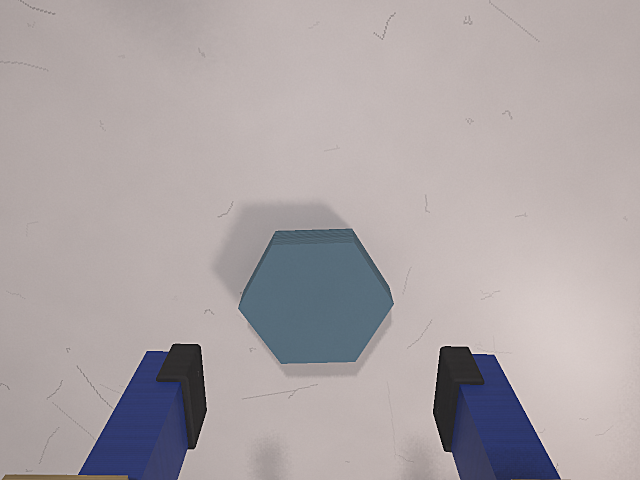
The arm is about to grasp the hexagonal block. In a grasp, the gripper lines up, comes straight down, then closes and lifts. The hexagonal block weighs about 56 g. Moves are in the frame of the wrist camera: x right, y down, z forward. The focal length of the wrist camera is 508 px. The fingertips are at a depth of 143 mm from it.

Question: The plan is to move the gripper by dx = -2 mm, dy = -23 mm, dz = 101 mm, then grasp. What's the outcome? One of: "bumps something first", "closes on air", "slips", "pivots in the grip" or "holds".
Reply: bumps something first

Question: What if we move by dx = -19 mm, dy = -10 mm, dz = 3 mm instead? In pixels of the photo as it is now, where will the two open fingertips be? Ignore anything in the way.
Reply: [139, 342] and [366, 344]

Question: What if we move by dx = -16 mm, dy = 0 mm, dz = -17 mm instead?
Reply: [124, 397] and [388, 400]
